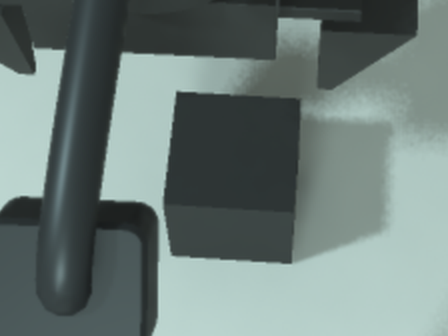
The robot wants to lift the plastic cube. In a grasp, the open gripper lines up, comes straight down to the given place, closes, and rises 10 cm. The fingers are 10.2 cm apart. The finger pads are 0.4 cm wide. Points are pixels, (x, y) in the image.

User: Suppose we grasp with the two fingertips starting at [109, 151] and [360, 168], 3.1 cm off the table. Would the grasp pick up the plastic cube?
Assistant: Yes.
